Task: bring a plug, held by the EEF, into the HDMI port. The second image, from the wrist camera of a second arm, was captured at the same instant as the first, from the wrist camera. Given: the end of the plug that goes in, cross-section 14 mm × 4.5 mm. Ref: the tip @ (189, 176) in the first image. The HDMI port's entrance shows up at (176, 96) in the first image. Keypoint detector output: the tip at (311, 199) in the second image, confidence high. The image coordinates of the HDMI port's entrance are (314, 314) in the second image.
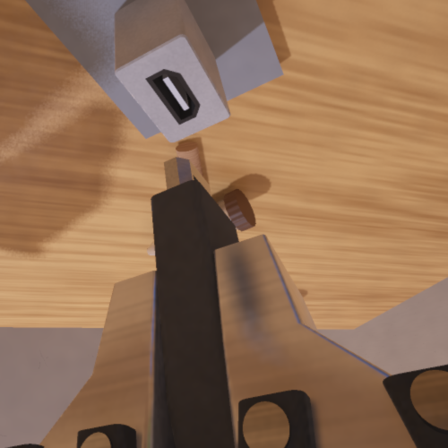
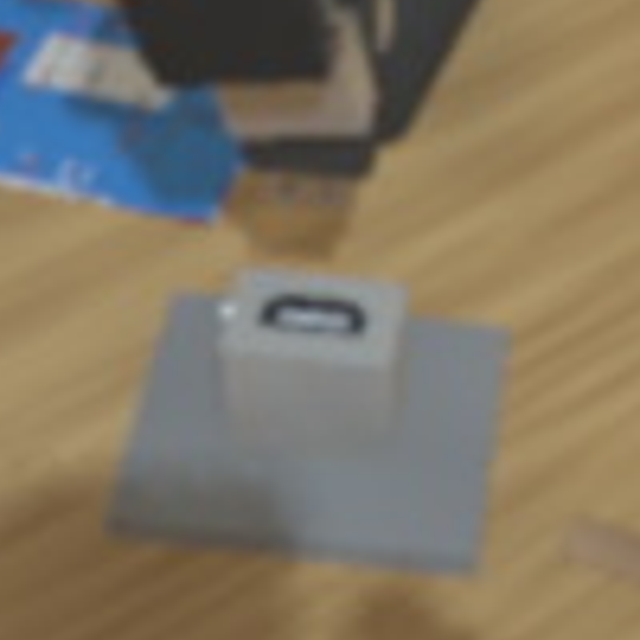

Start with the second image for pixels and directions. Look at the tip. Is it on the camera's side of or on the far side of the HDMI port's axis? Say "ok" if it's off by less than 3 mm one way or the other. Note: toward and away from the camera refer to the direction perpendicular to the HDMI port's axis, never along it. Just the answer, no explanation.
ok
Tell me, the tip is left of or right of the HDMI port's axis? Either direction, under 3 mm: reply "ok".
ok
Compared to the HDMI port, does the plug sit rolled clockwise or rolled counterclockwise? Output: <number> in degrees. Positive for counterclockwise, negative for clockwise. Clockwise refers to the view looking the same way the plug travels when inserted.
0
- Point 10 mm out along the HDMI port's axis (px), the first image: (181, 124)
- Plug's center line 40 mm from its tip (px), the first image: (224, 389)
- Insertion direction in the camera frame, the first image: [-0.10, -0.79, 0.61]
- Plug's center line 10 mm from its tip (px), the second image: (310, 151)
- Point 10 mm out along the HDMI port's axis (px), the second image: (313, 271)
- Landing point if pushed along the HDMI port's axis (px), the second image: (314, 314)
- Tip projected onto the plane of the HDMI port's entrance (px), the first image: (176, 96)
